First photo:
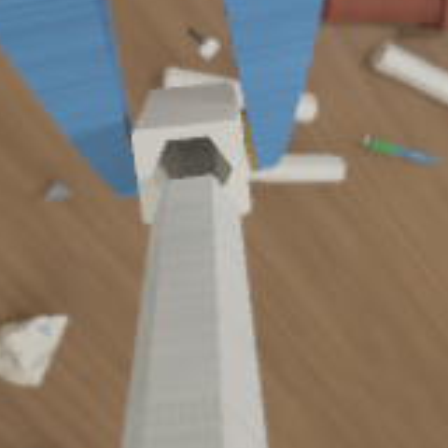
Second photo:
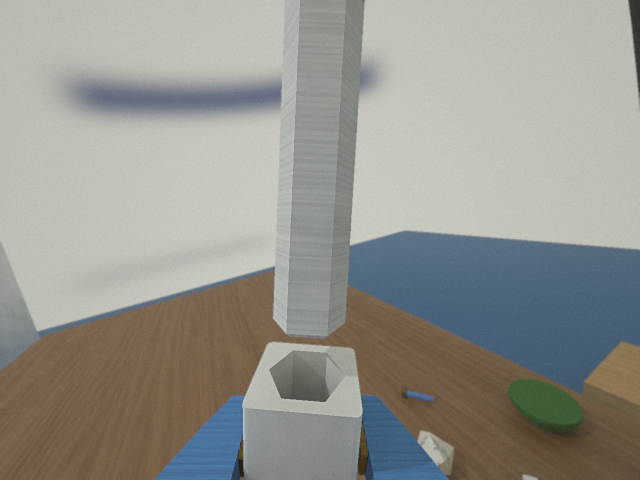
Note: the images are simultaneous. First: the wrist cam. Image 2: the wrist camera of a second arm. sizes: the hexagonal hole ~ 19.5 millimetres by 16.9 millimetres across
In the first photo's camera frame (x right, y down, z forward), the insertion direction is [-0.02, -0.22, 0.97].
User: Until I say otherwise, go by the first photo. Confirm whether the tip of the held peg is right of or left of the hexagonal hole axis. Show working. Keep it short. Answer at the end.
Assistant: Tip at [195, 209], hexagonal hole at [191, 172]
Gap along the axis ≈ 10.2 mm
Pushed straight in, it lands at [196, 193]
Its miss has a component of 5.8 px right
Scale that way ≈ 4.26 px/mm
Offset = 5.8 / 4.26 = 1.4 mm
=> right
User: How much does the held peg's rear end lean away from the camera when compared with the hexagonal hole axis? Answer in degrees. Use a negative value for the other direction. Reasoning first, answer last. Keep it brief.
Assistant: Tip at [195, 209]
50 mm back along its center line: [193, 361]
If it were straight, that would be at [188, 329]
The difference has a component of 33.6 px farther from the camera
At about 5.92 px/mm, that's 33.6 / 5.92 = 5.7 mm
Its rear end leans asin(5.7 / 50) = 7° that way, so its tip points closer to the camera
=> 7
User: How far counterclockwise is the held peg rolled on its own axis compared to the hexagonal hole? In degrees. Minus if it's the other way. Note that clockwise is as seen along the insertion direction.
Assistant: 1
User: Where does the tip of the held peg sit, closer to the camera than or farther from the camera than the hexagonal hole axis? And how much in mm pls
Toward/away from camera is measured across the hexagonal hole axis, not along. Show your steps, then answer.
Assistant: The first photo: tip at [195, 209], hexagonal hole at [191, 172]
The second photo: tip at [308, 324], hexagonal hole at [307, 372]
Let g be the gap along the axis, d the offset away from the first photo's camera, and s the offset to the right in the first photo
s ≈ 1.4 mm
In the first photo it looks 7.9 mm out along the axis: 0.31 g + 0.95 d - 0.01 s = 7.9
In the second photo it looks 11.2 mm out along the axis: 0.77 g + 0.62 d + 0.16 s = 11.2
Solving: g = 10.2 mm, d = 5.0 mm
=> 5.0 mm farther
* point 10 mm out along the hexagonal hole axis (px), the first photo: [190, 187]
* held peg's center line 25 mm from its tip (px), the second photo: [313, 231]
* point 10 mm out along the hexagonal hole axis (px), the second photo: [308, 337]
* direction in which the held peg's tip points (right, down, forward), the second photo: [-0.05, 1.00, 0.08]
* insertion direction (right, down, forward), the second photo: [-0.05, 0.98, 0.19]
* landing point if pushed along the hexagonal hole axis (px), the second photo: [307, 359]
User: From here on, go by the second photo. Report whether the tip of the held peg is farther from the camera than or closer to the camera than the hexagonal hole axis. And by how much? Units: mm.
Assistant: 5.2 mm farther
